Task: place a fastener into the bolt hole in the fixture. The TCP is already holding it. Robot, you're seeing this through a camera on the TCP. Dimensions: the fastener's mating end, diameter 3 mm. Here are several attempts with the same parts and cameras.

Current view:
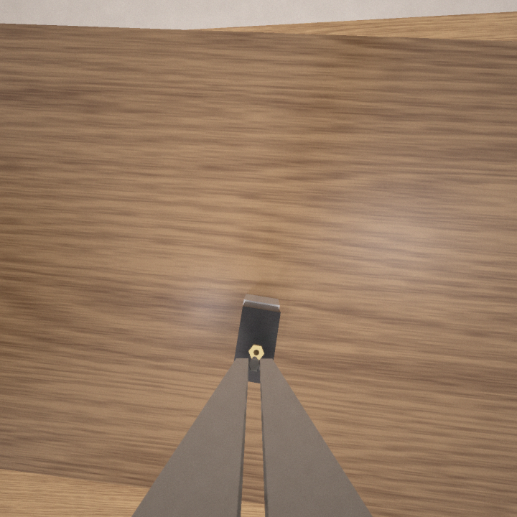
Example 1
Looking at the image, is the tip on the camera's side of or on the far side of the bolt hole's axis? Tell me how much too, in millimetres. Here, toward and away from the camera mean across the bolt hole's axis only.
camera's side, 1 mm

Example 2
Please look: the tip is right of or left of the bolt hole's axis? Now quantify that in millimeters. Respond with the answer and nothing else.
left, 1 mm
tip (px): x=254, y=359
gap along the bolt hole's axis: 12 mm

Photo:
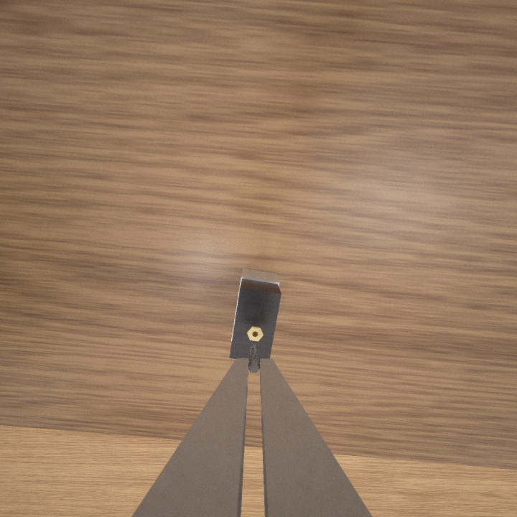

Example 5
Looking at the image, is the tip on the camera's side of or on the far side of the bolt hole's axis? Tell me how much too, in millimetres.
far side, 3 mm

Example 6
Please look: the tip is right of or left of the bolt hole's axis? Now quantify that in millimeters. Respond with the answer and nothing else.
left, 1 mm
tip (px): x=253, y=346
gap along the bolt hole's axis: 6 mm

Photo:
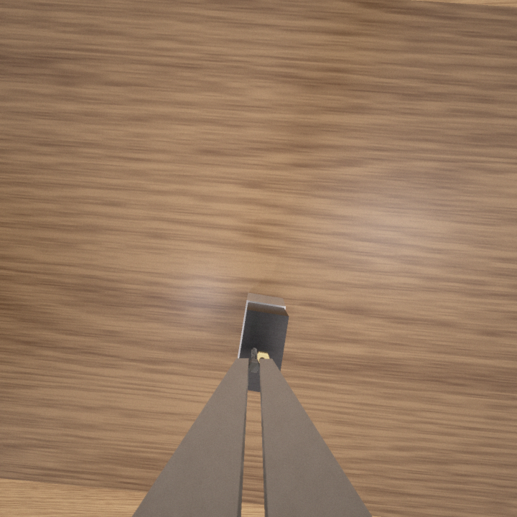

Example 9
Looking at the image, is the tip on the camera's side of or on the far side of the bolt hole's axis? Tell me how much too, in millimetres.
camera's side, 5 mm

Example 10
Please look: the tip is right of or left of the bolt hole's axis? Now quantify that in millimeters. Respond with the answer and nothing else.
left, 4 mm
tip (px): x=254, y=350
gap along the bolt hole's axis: 0 mm

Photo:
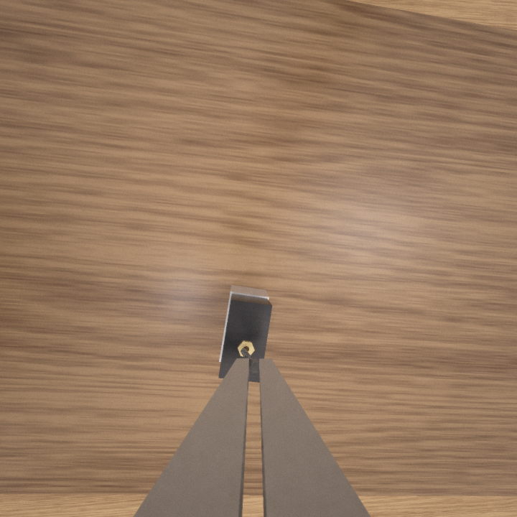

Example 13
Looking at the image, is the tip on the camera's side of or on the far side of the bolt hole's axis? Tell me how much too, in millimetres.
0 mm

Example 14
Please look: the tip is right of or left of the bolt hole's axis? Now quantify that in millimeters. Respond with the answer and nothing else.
left, 2 mm
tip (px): x=243, y=350
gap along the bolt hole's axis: 2 mm

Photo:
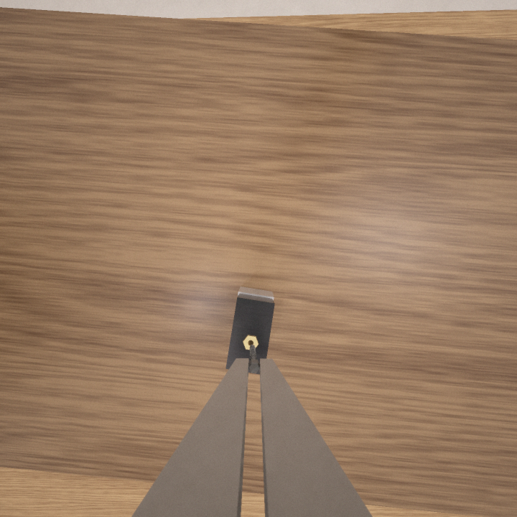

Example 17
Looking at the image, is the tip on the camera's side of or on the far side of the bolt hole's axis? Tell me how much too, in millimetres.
camera's side, 2 mm

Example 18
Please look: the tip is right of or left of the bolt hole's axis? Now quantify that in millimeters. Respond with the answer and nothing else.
right, 1 mm
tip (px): x=252, y=347
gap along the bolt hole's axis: 12 mm

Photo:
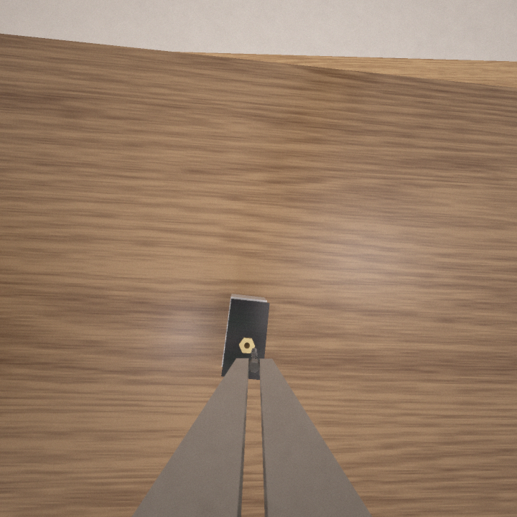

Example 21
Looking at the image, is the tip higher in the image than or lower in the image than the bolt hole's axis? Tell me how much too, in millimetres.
lower, 1 mm

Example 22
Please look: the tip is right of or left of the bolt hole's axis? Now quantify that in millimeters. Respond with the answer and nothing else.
right, 3 mm
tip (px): x=254, y=350

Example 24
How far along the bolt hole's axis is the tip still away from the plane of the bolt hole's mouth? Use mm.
Unclear from nearly end-on: roughly 5 to 18 mm. A side view would settle it.

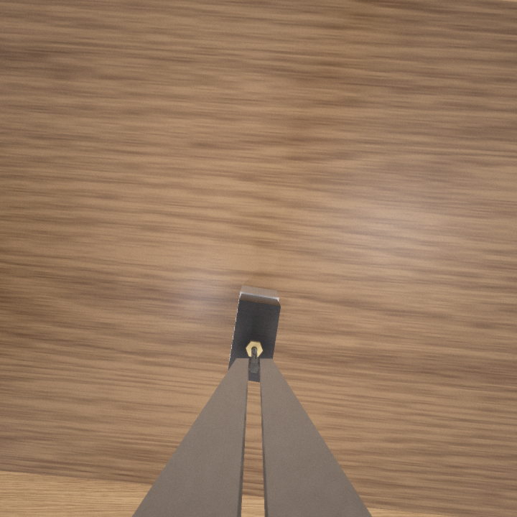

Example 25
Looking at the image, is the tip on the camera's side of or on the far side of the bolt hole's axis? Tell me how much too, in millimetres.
0 mm

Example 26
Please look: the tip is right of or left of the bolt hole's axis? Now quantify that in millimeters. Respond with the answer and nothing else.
0 mm
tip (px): x=254, y=350
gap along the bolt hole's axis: 1 mm

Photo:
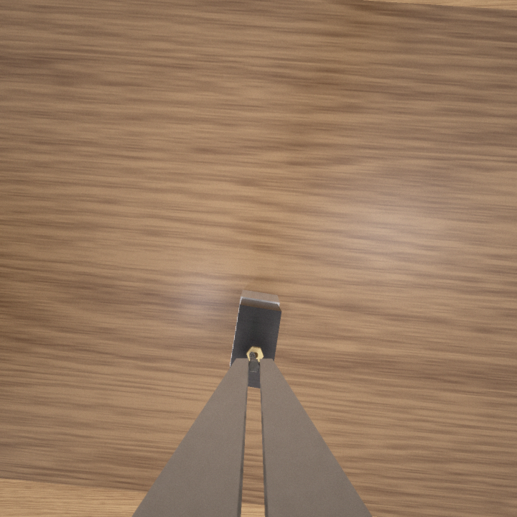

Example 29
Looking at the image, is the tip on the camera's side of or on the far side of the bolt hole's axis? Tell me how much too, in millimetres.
camera's side, 1 mm

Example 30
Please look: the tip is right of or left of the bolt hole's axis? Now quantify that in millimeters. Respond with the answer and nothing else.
left, 2 mm
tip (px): x=252, y=354
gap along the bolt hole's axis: 1 mm
